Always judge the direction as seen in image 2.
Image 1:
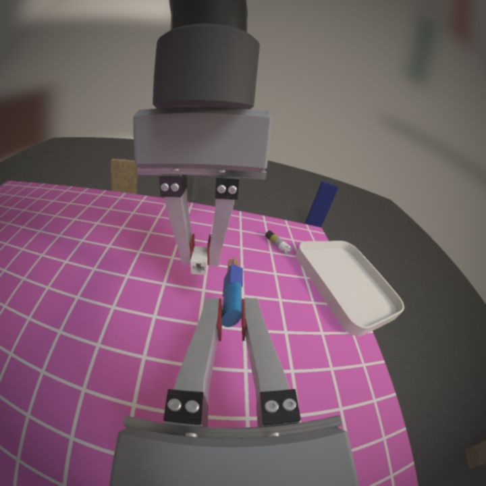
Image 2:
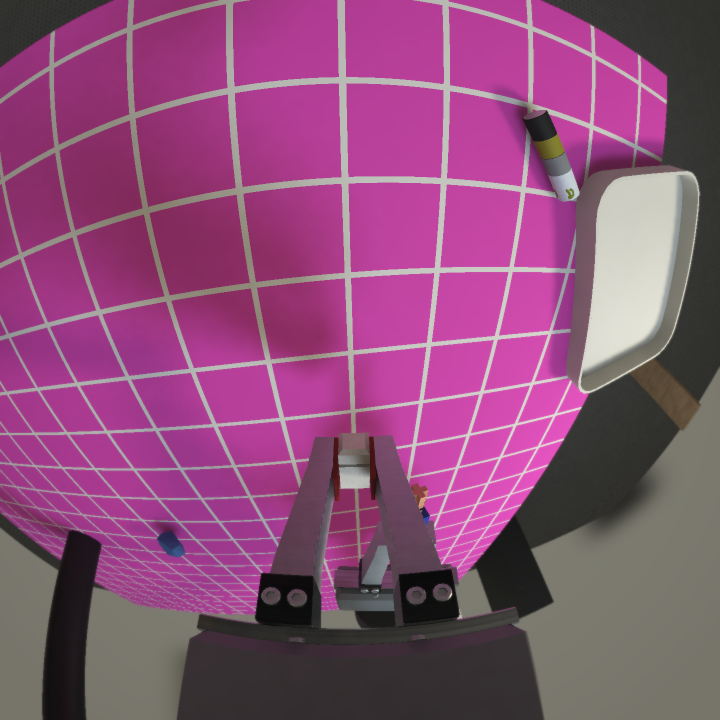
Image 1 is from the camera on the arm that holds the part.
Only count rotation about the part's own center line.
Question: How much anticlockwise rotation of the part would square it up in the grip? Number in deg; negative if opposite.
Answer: -23

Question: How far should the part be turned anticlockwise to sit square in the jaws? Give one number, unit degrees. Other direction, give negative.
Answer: -23
